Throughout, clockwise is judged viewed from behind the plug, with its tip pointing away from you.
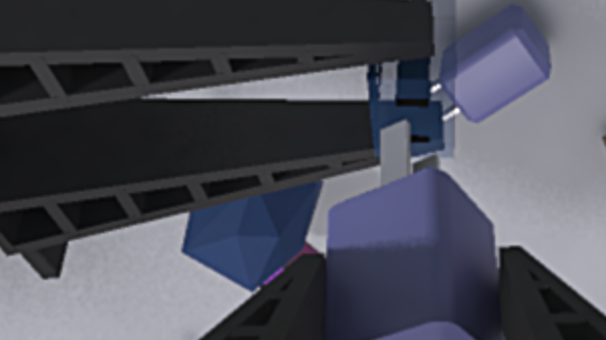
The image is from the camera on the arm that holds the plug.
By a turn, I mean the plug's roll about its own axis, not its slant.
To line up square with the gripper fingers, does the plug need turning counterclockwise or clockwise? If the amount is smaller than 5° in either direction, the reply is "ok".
clockwise
